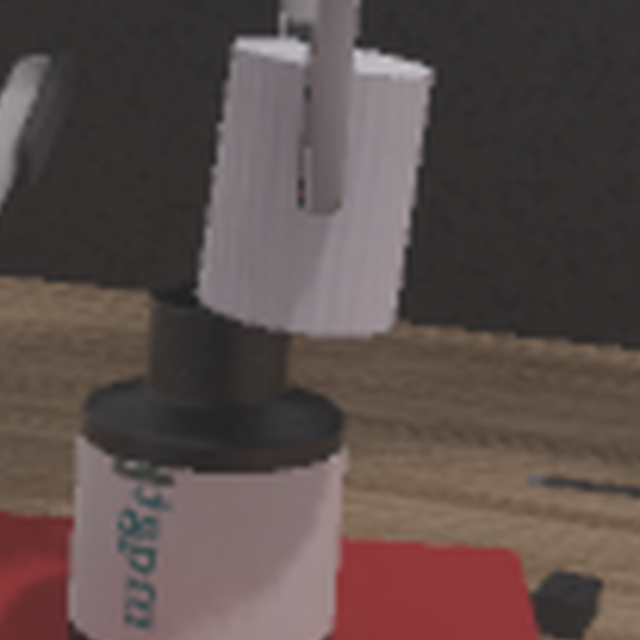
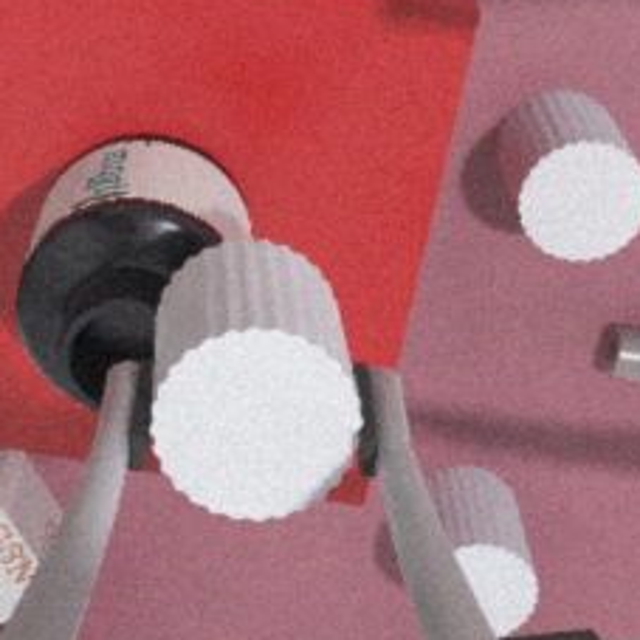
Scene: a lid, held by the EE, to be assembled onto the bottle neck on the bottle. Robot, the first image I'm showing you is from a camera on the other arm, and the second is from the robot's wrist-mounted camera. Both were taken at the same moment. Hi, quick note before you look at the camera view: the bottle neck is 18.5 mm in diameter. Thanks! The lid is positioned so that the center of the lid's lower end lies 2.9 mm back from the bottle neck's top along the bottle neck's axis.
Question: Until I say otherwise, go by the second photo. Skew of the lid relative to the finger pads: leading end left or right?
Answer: Left
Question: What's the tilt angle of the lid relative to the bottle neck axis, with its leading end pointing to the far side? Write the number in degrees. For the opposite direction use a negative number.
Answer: 5
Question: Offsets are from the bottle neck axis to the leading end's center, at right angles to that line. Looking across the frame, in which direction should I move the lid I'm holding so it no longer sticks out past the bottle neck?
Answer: To the left.
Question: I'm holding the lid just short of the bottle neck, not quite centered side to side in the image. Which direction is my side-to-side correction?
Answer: Leftward.
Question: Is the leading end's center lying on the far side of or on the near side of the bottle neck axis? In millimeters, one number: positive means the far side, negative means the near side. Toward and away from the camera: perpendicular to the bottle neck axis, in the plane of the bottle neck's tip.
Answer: -9
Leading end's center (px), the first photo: (295,306)
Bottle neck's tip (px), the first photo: (221,298)
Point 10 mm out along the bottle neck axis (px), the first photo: (226,221)
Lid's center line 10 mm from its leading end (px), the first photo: (307,225)
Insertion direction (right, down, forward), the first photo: [-0.06, 1.00, 0.01]
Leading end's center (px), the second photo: (247,324)
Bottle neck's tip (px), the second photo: (123,361)
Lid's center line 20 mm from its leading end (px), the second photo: (252,387)
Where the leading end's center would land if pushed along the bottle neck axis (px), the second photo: (247,314)
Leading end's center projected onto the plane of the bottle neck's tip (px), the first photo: (293,330)
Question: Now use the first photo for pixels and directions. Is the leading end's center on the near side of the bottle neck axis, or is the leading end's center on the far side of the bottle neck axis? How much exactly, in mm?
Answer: 16 mm to the near side
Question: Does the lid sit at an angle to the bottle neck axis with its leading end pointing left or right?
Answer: Left
